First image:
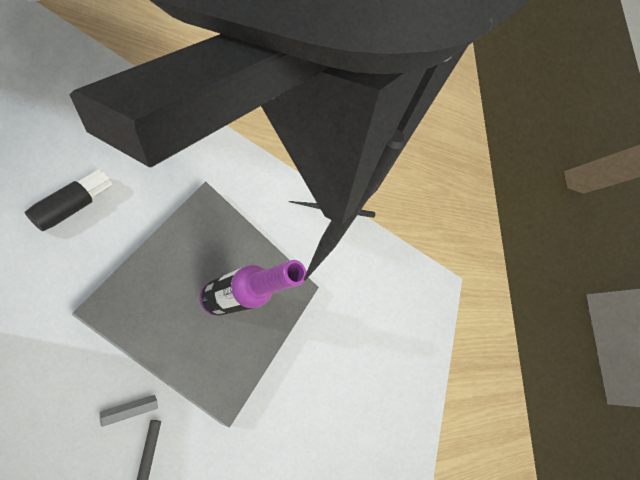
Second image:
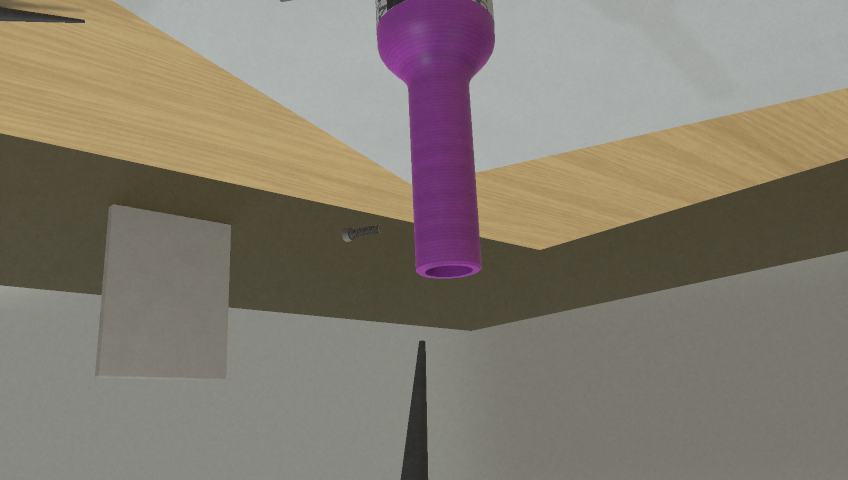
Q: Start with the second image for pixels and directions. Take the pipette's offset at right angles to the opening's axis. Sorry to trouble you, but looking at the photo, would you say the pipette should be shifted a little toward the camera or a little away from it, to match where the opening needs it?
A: toward
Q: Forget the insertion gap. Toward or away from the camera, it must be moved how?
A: Toward the camera
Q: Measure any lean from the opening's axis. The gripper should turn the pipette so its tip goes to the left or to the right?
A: So the tip goes to the left.
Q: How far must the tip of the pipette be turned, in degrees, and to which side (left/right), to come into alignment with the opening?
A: 5 degrees, left
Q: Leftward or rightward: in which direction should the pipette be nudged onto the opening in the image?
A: Rightward
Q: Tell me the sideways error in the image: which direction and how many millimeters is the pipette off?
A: Left, 5 mm
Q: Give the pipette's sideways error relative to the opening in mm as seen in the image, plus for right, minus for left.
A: -5 mm
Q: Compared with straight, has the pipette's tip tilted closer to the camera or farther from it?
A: Farther from the camera.
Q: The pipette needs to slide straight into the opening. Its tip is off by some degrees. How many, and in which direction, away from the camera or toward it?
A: 20 degrees, away from the camera.
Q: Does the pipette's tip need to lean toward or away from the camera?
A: It needs to lean toward the camera.
